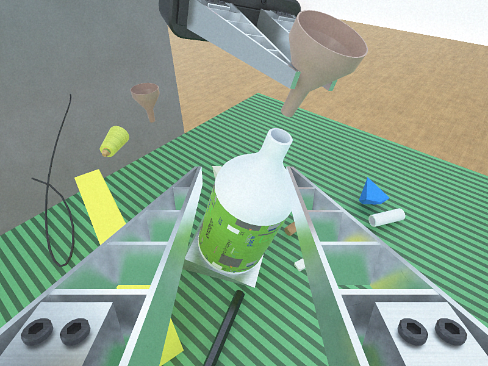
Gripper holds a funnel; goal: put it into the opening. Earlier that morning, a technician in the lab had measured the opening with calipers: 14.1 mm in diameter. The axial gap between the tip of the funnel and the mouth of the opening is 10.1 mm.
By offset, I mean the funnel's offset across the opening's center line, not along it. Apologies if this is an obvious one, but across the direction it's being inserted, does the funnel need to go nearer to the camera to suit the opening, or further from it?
nearer
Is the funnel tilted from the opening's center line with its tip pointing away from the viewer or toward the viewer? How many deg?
6° away
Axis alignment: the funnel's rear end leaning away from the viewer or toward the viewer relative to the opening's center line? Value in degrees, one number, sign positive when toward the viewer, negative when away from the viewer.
6
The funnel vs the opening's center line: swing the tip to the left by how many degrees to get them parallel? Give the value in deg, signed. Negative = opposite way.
-5
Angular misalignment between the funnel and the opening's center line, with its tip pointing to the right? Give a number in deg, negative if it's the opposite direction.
-5
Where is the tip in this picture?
[287, 112]
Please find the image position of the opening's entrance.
[280, 136]
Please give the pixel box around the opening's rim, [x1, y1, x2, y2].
[270, 129, 290, 142]
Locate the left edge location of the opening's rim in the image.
[271, 131]
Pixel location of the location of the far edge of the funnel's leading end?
[288, 108]
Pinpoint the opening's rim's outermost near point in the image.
[278, 141]
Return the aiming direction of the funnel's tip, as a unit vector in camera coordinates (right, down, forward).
[-0.31, 0.55, 0.77]
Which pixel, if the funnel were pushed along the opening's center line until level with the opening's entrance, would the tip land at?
[281, 124]
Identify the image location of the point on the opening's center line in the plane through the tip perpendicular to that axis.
[286, 124]
